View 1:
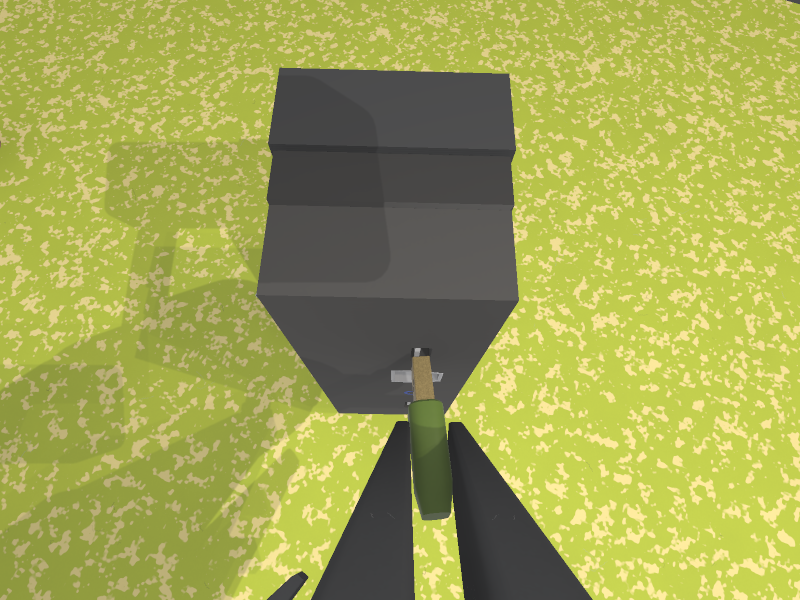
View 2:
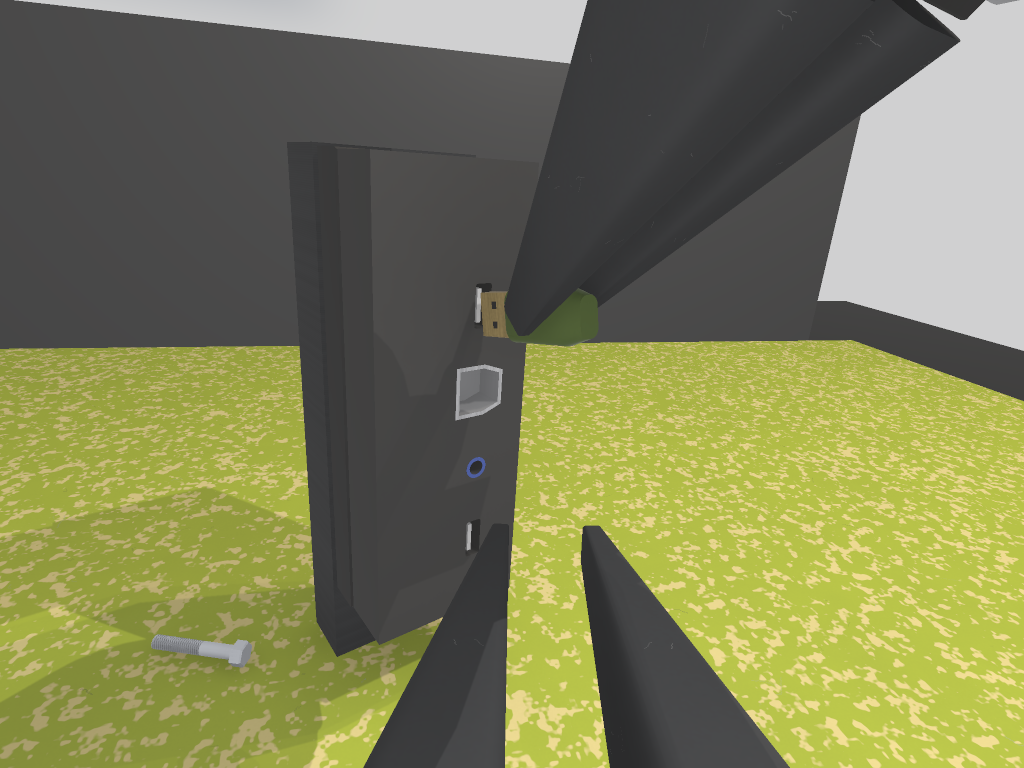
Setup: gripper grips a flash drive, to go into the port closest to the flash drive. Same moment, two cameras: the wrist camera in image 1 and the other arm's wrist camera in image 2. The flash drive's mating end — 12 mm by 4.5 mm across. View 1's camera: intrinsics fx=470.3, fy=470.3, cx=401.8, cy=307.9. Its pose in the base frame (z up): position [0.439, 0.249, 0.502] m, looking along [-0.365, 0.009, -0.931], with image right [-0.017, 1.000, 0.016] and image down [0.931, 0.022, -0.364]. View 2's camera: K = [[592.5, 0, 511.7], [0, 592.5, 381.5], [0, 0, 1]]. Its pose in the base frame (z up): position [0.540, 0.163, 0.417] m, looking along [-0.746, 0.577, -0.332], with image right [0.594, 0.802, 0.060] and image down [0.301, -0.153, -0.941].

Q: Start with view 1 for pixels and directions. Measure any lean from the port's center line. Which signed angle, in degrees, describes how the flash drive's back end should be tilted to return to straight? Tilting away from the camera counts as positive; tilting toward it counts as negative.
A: +10.5°
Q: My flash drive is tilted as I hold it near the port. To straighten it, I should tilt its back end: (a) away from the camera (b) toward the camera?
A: a
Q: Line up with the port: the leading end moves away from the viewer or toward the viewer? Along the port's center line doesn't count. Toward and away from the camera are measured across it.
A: Toward
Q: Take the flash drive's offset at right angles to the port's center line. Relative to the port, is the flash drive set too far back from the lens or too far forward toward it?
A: Too far back from the lens, 2 mm.
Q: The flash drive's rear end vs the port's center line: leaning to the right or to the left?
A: Right
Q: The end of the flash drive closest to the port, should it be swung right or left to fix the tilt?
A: It should be swung right.
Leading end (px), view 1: (420,365)
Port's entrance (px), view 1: (420,354)
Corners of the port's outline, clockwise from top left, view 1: (411,347), (432,348), (429,361), (410,361)
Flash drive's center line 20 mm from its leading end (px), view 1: (427,440)
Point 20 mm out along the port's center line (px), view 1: (420,432)
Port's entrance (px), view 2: (483,306)
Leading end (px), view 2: (487,313)
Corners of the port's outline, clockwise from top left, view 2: (476,283), (492,282), (489,327), (474,329)
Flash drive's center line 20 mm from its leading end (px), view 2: (537,315)
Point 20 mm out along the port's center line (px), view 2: (526,322)
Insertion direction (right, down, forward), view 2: [-0.59, -0.30, 0.75]
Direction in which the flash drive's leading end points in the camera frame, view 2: [-0.66, -0.11, 0.74]
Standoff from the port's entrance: 3 mm
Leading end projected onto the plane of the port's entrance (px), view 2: (482,311)
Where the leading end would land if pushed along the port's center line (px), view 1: (420,356)
